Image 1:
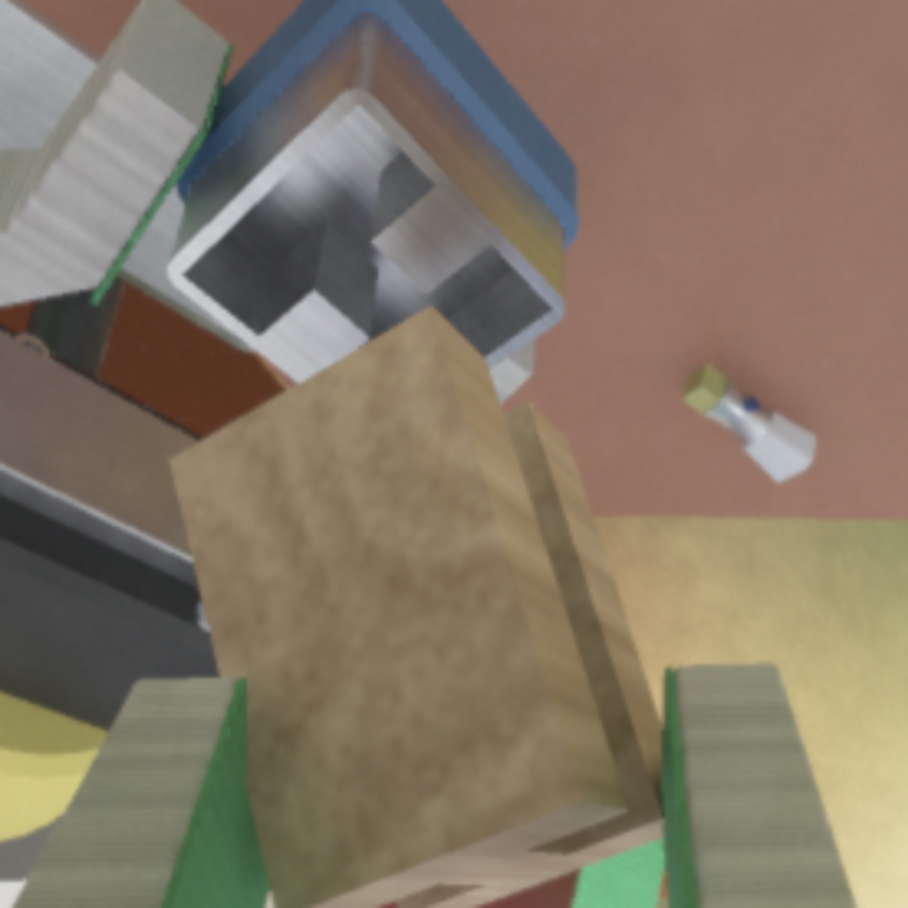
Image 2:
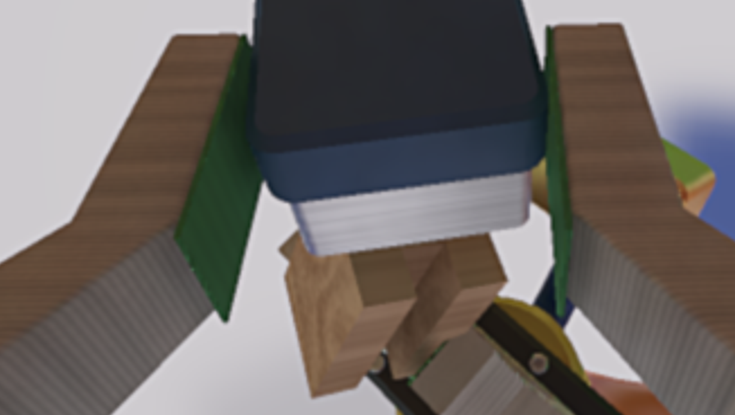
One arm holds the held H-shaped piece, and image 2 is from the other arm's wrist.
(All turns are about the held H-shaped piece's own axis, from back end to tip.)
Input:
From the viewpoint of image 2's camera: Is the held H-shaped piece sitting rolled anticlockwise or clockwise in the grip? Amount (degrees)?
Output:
Clockwise, 22.3 degrees
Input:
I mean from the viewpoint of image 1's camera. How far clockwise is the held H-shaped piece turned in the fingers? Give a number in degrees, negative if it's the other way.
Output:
-22.3
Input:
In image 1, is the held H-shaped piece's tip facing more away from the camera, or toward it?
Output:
Away
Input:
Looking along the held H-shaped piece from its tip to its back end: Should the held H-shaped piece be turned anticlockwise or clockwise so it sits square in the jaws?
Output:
Anticlockwise
